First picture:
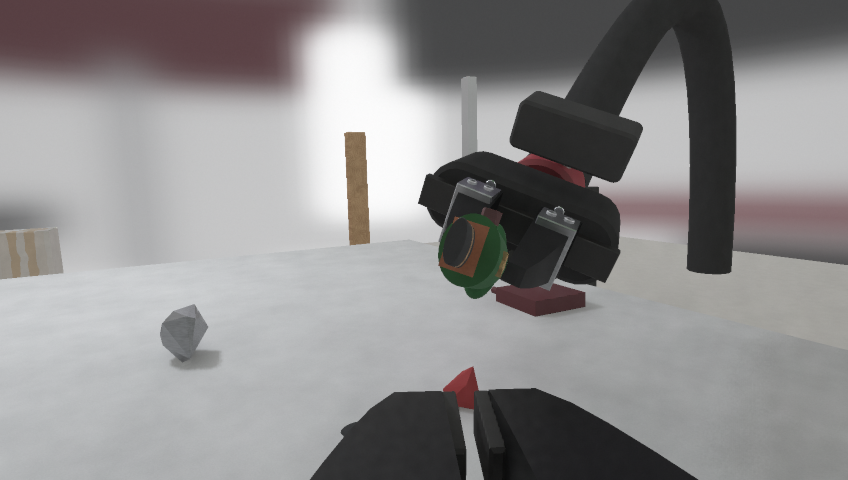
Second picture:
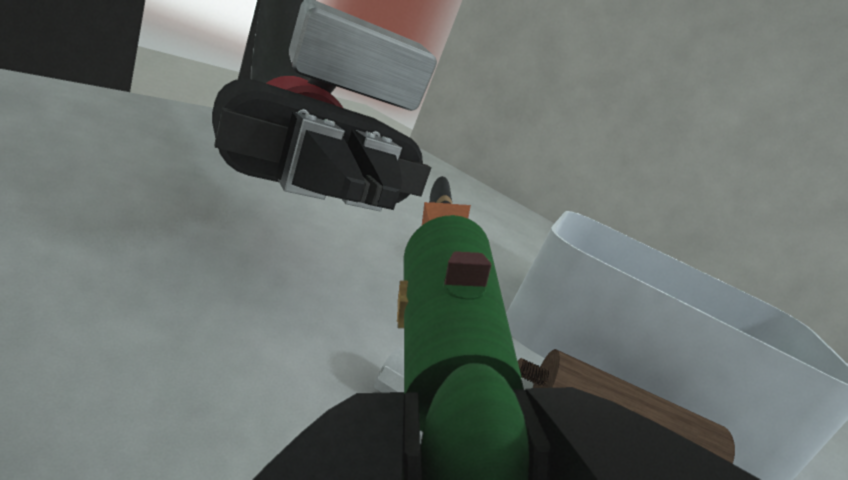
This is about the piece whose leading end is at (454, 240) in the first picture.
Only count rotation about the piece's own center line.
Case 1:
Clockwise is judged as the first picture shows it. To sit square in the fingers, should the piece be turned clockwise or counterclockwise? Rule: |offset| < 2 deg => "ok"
Clockwise
